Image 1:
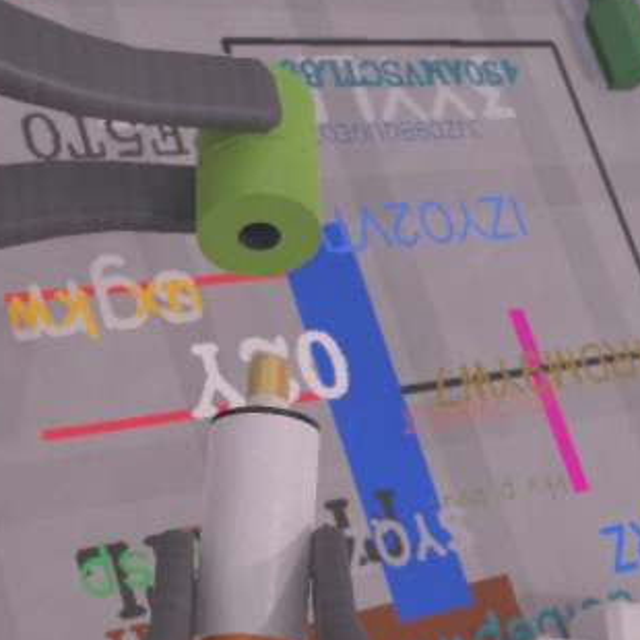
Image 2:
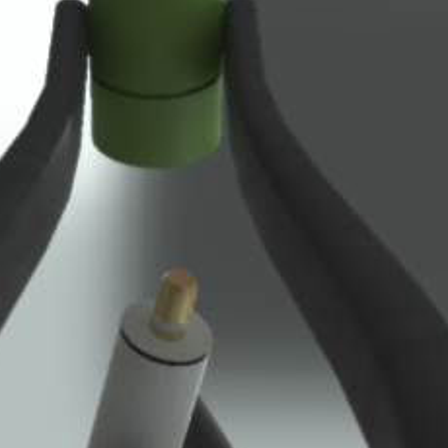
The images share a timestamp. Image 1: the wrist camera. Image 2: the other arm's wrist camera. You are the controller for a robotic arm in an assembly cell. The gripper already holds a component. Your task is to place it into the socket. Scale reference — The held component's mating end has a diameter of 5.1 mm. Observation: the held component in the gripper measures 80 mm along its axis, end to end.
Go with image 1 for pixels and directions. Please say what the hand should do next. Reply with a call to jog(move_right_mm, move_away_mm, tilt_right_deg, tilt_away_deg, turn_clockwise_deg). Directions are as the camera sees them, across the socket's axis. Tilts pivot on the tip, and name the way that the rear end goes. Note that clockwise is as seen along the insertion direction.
jog(-0.9, 3.3, 6, -12, 0)
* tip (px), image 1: (270,360)
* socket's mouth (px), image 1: (259,236)
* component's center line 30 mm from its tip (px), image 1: (251,605)
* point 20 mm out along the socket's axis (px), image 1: (262,363)
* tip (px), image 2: (181,277)
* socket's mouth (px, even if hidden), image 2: (155,134)
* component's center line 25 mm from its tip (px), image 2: (140,425)
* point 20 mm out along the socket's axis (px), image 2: (155,265)
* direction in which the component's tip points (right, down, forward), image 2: [0.23, -0.92, -0.32]
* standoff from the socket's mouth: 22 mm
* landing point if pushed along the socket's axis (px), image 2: (182,134)
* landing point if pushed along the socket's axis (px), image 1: (266,219)
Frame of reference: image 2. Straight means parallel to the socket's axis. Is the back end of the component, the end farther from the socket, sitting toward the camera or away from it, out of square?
Toward the camera
